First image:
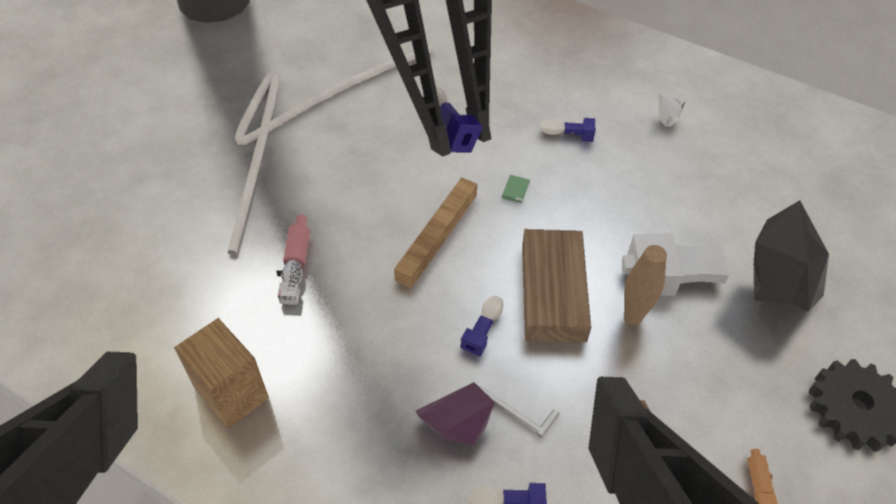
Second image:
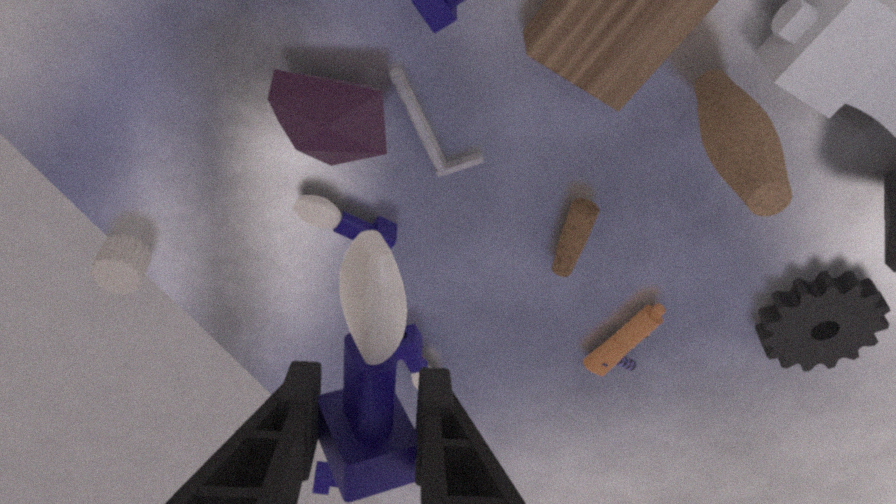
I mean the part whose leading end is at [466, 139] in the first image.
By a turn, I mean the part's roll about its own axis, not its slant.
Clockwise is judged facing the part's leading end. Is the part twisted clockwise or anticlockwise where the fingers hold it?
Clockwise

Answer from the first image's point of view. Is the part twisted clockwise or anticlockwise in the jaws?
Clockwise

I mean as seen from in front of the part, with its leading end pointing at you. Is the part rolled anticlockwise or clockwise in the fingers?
Clockwise

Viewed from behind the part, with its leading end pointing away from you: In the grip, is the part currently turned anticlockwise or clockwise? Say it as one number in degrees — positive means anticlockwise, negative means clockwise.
24
